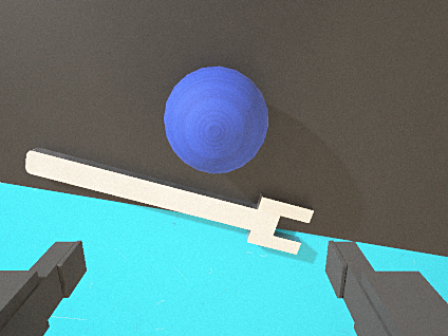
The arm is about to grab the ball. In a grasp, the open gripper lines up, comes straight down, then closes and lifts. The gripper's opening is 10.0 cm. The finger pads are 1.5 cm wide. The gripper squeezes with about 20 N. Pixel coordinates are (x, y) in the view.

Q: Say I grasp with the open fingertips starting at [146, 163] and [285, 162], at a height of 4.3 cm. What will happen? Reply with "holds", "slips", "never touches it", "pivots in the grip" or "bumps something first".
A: slips
